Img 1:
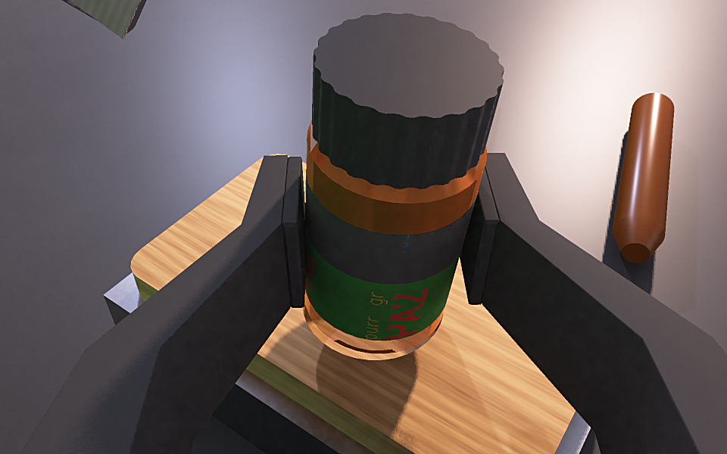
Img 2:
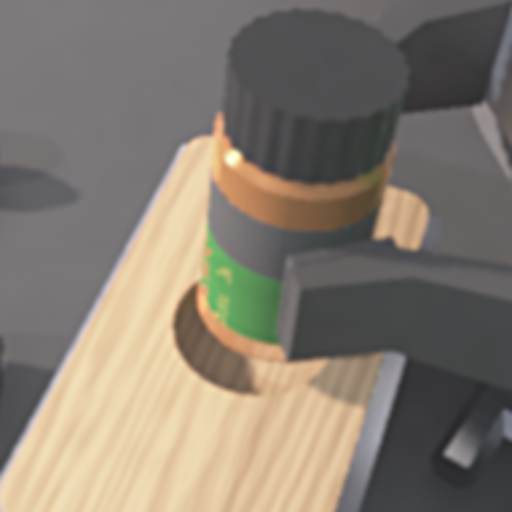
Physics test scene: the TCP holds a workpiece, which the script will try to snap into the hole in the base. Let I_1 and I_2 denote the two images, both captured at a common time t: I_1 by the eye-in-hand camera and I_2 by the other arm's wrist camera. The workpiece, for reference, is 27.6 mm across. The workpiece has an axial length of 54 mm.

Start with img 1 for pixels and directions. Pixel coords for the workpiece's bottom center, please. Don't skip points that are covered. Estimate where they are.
(373, 299)
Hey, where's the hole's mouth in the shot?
(373, 300)
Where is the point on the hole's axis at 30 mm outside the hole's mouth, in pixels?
(379, 190)
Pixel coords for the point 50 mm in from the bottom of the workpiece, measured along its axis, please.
(405, 85)
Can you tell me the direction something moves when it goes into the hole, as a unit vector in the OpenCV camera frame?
[-0.03, 0.72, 0.70]
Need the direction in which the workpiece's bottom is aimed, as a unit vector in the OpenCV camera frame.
[-0.08, 0.69, 0.72]
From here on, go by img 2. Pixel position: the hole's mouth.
(253, 327)
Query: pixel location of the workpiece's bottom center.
(275, 308)
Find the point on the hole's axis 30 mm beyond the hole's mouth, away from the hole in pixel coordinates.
(267, 216)
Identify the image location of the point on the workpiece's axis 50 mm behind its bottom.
(314, 84)
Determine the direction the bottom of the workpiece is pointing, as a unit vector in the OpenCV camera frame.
[-0.09, 0.67, 0.74]
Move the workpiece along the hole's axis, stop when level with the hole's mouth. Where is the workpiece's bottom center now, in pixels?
(272, 324)
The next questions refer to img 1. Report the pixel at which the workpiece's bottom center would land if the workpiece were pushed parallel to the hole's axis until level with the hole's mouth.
(373, 314)
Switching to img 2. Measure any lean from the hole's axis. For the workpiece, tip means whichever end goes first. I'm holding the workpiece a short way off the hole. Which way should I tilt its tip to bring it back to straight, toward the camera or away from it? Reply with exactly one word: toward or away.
away
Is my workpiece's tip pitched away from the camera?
No.
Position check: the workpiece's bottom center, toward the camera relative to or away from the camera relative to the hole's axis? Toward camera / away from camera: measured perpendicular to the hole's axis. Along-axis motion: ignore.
Away
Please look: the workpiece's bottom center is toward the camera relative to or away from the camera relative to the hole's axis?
Away
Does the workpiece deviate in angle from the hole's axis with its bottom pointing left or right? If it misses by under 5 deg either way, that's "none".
none
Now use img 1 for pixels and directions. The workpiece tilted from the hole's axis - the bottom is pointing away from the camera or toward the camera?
Away
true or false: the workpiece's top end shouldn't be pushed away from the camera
false
